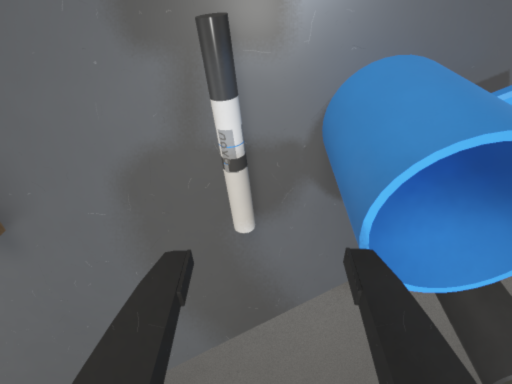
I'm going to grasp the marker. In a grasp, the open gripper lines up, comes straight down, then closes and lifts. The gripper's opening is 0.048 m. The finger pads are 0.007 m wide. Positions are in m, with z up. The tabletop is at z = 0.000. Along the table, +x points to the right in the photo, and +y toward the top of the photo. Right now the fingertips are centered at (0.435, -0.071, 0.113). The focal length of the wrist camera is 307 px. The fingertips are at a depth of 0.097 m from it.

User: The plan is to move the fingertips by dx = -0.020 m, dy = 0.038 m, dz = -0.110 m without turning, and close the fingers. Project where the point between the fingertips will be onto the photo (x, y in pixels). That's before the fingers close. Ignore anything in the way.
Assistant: (229, 48)

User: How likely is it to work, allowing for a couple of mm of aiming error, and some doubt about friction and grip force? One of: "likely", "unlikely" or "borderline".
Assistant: likely

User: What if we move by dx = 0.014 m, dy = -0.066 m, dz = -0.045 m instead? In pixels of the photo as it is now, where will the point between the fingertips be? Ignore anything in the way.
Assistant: (289, 274)

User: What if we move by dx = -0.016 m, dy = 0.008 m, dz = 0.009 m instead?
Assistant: (210, 258)

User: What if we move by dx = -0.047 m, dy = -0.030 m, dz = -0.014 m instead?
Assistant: (152, 275)

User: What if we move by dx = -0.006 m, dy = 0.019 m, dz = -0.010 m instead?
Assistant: (247, 190)
